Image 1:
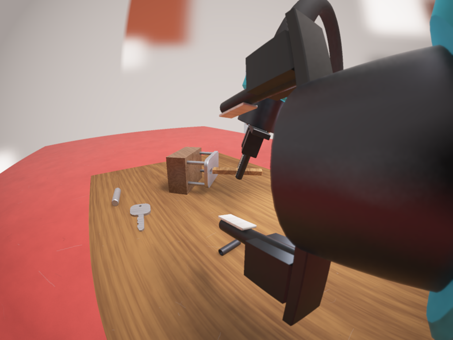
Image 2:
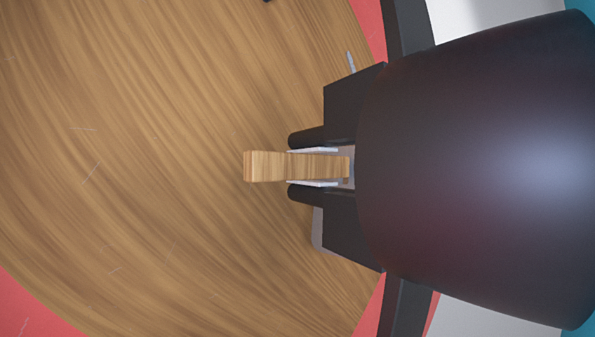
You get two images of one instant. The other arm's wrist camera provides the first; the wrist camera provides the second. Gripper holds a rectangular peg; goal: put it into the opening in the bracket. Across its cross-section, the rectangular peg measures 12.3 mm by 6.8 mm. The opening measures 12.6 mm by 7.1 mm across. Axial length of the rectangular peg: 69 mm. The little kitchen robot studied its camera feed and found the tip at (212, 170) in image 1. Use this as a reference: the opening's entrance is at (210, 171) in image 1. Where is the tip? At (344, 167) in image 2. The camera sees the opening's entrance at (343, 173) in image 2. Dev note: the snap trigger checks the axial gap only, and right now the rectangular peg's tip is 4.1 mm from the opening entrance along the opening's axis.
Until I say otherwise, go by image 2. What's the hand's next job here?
Swing the rectangular peg's back end 5.8 deg up in the image, pivoting on its tip. Shift the rectangular peg 4.2 mm down in the image and 2.4 mm away from the camera. Then push it straight in.
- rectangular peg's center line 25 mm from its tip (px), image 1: (230, 171)
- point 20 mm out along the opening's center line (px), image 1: (224, 172)
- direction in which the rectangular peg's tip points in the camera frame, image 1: [-1.00, -0.03, 0.07]
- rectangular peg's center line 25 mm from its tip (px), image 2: (319, 166)
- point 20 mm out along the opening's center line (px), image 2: (324, 170)
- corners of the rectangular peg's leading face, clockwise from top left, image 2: (340, 157), (348, 157), (348, 176), (340, 176)
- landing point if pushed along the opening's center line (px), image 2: (348, 167)
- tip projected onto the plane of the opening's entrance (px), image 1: (210, 170)

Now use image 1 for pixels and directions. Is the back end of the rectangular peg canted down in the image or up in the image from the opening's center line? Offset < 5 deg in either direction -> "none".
none
